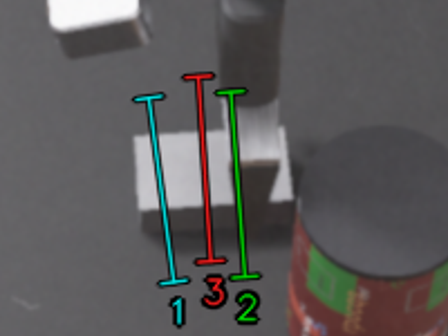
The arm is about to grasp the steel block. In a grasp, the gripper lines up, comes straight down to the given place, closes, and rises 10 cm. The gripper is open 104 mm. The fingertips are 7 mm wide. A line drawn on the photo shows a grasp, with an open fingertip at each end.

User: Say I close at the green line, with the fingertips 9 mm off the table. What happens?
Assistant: It's held firmly, and lifts cleanly.
